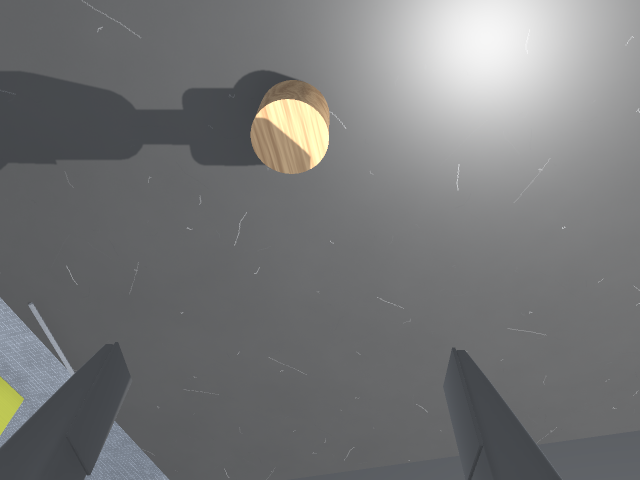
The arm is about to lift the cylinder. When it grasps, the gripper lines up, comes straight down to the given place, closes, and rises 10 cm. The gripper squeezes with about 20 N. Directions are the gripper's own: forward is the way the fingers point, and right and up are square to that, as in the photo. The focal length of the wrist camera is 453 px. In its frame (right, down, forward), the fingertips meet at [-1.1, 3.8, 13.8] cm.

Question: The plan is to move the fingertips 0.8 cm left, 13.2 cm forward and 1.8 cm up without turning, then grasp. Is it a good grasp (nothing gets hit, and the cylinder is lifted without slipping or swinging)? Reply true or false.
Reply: true
